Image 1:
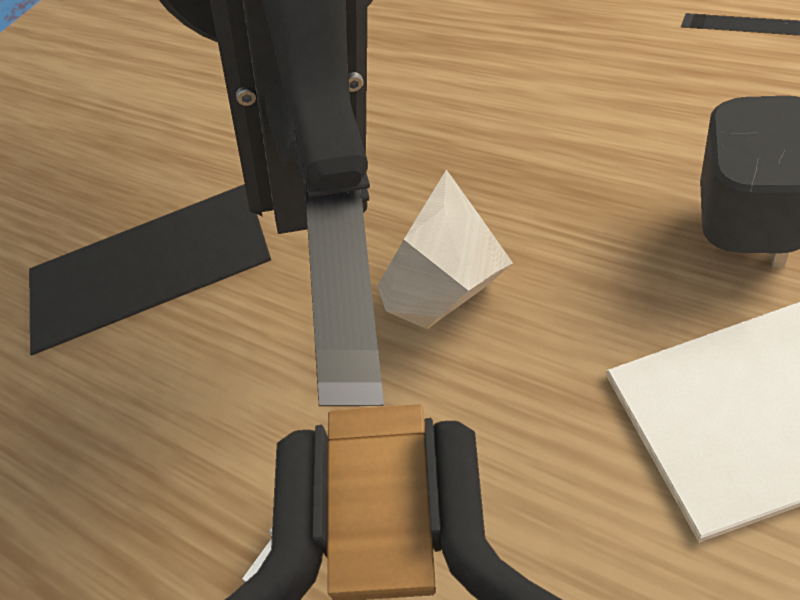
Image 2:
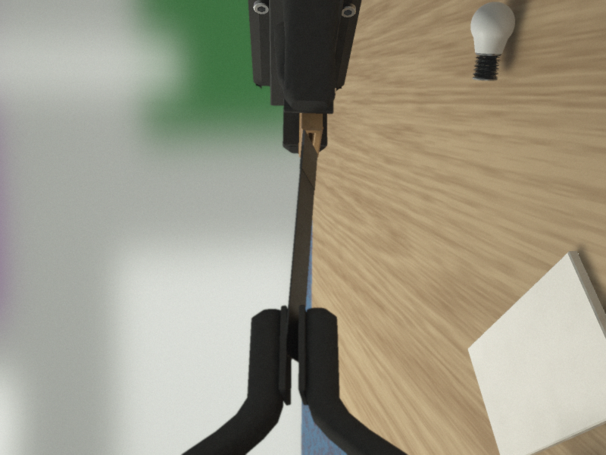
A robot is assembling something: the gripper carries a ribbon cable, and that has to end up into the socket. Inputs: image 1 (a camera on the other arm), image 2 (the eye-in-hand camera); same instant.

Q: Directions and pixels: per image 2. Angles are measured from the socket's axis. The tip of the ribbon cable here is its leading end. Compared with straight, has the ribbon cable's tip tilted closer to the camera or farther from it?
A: Farther from the camera.
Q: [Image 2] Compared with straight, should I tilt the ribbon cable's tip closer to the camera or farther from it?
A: Closer to the camera.
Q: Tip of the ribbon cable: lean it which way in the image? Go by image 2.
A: Left
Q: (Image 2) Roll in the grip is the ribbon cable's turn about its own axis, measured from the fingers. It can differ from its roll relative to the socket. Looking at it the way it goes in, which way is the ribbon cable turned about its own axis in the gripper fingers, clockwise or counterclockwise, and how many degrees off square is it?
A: 12° counterclockwise
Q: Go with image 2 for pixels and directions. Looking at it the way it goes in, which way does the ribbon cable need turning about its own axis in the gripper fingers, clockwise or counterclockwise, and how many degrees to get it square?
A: 12° clockwise
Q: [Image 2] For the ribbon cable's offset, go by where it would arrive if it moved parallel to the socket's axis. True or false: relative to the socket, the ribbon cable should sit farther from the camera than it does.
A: True
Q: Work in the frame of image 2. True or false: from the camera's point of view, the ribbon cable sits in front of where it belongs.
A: True
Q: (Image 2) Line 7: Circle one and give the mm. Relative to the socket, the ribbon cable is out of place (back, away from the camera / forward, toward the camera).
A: Forward, toward the camera, 4.1 mm
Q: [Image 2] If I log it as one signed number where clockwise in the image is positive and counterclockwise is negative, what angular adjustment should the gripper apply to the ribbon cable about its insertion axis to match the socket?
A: 19°
